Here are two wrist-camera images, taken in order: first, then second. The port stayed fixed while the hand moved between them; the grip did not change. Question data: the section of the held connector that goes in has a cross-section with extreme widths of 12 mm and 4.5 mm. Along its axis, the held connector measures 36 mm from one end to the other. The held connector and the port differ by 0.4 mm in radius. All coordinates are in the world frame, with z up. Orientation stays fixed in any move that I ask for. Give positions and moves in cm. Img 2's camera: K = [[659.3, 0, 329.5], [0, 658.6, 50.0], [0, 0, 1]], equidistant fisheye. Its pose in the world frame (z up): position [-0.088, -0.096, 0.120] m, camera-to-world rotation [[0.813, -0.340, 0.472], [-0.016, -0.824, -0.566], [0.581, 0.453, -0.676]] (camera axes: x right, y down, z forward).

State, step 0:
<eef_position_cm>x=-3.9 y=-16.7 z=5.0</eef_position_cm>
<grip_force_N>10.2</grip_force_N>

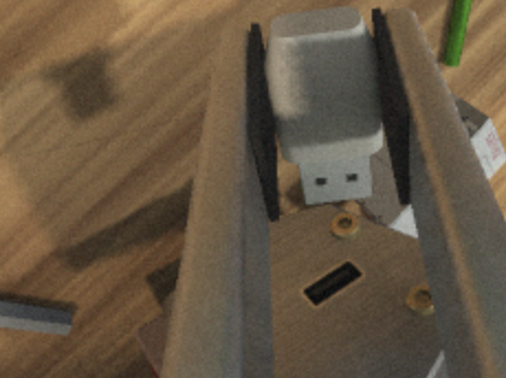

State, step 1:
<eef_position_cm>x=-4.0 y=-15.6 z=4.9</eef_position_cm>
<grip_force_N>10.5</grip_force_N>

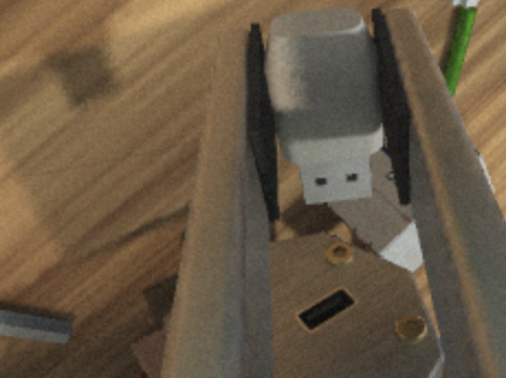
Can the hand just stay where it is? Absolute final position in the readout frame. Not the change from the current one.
x=-4.0 y=-15.6 z=4.9

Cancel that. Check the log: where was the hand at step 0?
x=-3.9 y=-16.7 z=5.0

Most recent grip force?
10.5 N
